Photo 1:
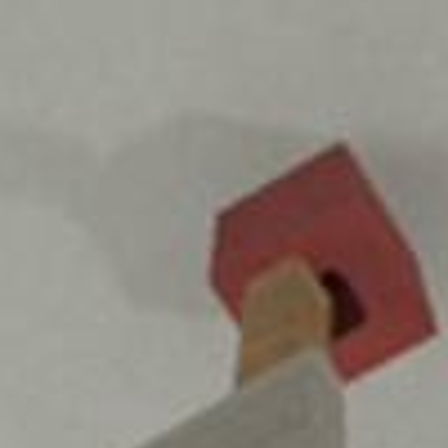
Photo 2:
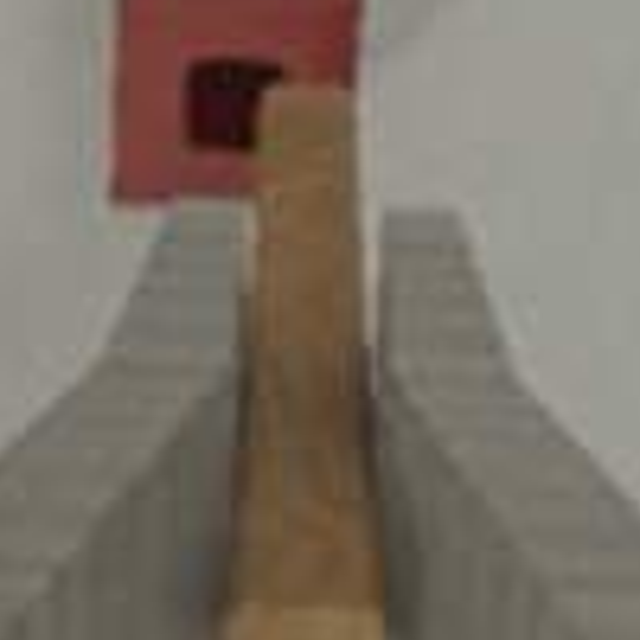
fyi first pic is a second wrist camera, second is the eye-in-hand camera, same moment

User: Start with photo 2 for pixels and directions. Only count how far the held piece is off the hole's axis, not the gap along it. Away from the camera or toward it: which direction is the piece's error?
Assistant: Toward the camera.

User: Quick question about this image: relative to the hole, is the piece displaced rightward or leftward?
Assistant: It's displaced rightward.

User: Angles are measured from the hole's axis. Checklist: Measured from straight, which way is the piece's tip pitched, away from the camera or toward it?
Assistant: The tip is pitched 2° away from the camera.

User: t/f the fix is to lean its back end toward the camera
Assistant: false
